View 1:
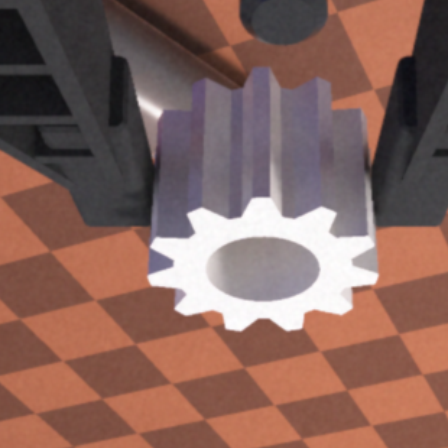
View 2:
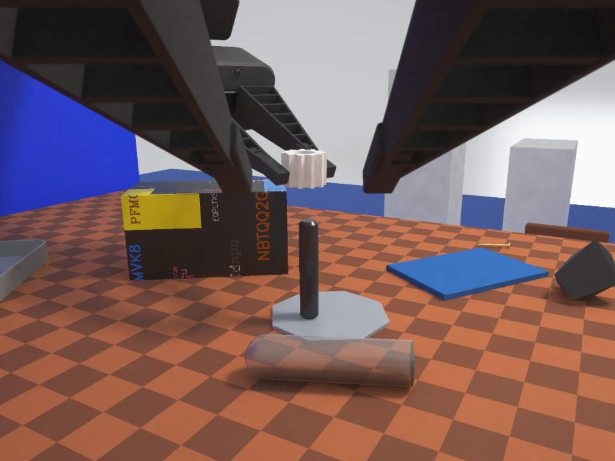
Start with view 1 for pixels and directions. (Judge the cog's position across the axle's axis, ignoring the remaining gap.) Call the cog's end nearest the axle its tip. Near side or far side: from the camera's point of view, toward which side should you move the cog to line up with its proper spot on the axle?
Far side

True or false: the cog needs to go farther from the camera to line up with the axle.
True

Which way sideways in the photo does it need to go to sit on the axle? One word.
right
